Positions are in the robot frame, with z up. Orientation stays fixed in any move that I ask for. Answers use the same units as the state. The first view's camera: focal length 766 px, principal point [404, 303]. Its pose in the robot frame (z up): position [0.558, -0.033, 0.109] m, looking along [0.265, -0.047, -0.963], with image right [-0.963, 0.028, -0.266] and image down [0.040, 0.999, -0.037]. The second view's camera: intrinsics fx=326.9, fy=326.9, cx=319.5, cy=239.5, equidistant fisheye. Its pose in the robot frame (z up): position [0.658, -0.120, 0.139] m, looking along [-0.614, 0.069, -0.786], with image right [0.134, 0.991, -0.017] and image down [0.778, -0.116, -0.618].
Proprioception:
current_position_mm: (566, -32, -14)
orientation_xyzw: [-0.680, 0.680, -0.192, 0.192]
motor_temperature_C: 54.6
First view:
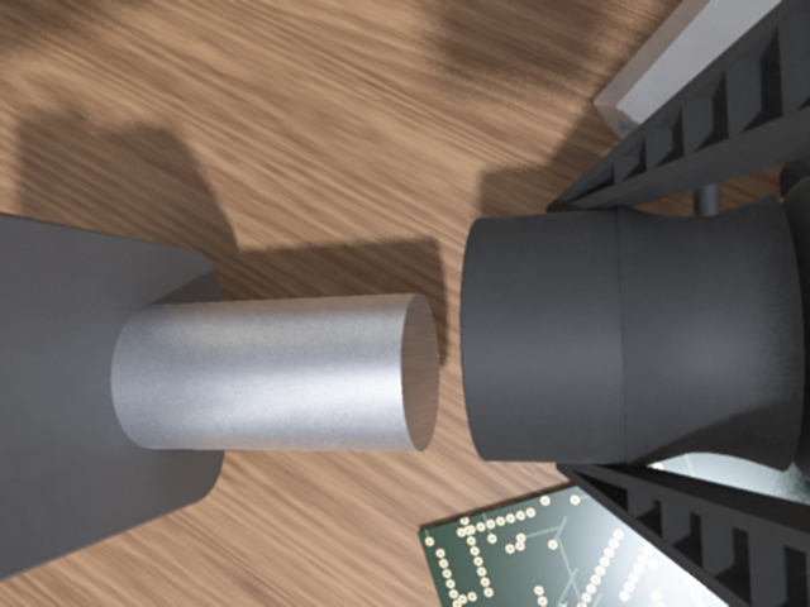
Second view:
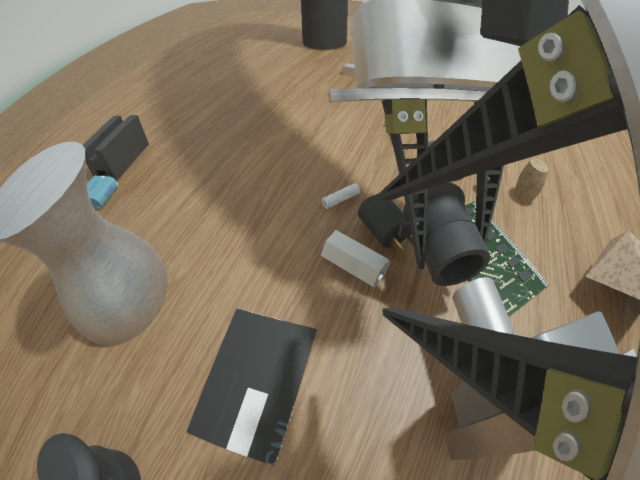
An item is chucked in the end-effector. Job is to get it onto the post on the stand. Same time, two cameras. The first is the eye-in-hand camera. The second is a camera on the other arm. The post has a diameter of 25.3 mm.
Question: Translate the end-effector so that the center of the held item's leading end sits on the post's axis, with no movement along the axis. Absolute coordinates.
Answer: (566, -27, -20)
